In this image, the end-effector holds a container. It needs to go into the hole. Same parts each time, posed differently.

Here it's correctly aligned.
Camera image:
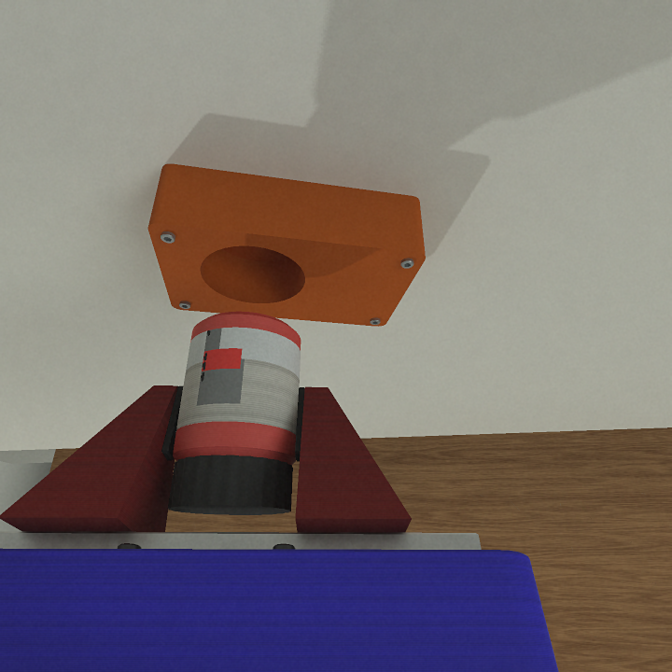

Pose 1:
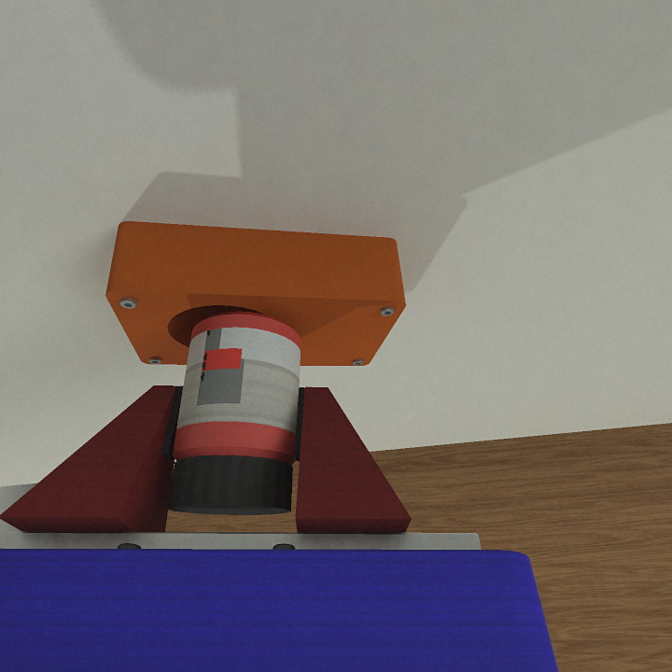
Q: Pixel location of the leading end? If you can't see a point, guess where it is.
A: (248, 334)

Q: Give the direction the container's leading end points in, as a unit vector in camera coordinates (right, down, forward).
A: [0.00, -0.90, 0.44]

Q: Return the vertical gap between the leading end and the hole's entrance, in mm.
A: 1.2

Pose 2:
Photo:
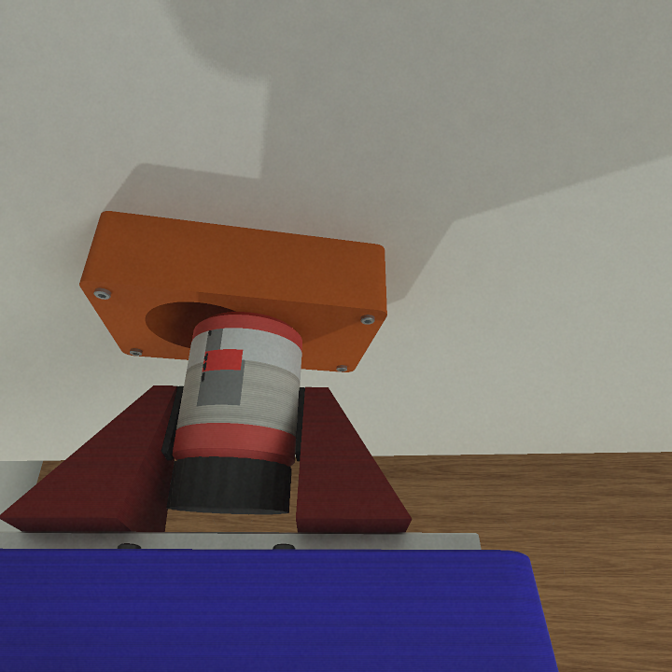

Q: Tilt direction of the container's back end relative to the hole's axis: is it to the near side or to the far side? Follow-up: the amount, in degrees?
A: 1° to the far side

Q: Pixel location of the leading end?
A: (249, 333)

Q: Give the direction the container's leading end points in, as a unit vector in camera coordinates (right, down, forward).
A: [0.02, -0.91, 0.42]

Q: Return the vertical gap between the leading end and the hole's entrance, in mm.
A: 0.4

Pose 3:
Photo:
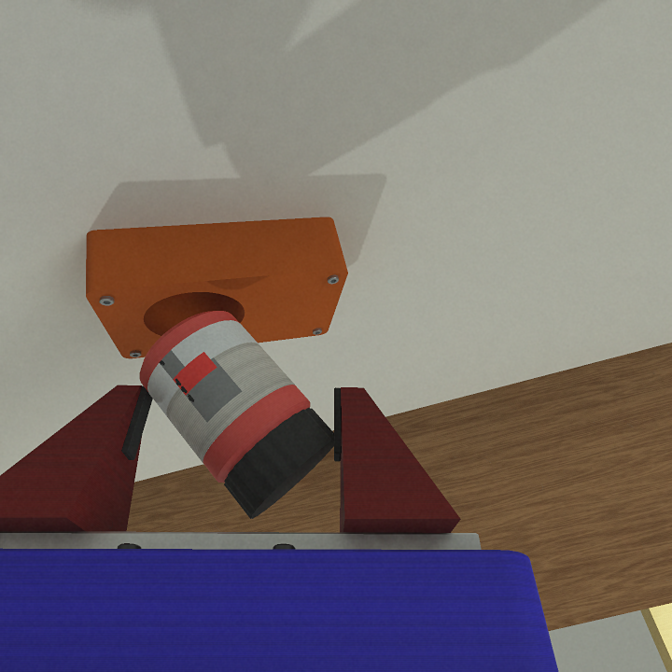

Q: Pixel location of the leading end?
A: (186, 346)

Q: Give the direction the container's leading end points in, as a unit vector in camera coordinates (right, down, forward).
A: [-0.67, -0.69, 0.26]

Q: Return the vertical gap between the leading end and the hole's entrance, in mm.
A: 19.6

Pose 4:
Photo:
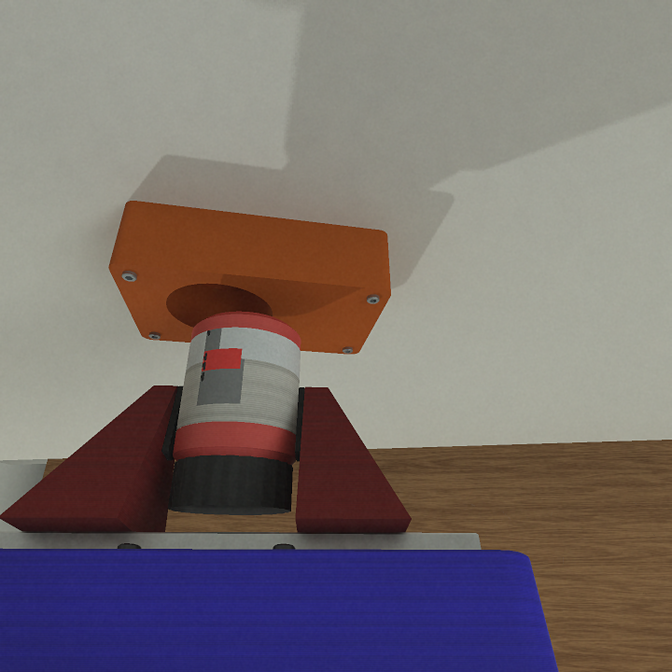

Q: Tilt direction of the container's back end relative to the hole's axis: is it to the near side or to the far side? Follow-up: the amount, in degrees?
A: 0°

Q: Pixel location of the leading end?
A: (248, 334)

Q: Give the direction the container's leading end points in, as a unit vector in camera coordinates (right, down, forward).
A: [0.00, -0.90, 0.44]

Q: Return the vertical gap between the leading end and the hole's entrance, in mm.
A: 11.0
